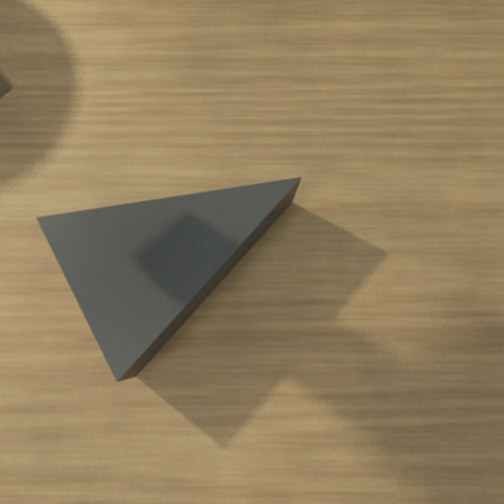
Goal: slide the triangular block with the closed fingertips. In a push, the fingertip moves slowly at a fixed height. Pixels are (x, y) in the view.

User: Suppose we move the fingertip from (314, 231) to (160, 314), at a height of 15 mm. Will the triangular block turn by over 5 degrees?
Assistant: Yes.

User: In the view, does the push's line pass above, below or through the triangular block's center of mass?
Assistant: Below it

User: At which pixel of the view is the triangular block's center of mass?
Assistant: (160, 263)

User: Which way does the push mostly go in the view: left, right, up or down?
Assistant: left
